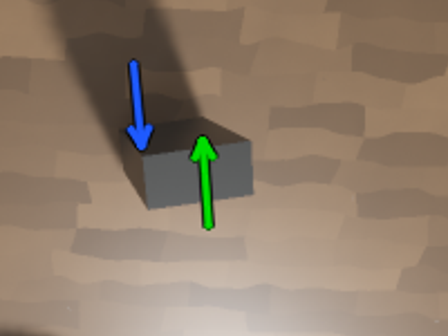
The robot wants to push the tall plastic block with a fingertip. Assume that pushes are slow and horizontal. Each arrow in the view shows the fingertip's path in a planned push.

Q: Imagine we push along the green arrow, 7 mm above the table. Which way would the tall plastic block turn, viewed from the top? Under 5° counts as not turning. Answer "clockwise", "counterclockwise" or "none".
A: counterclockwise
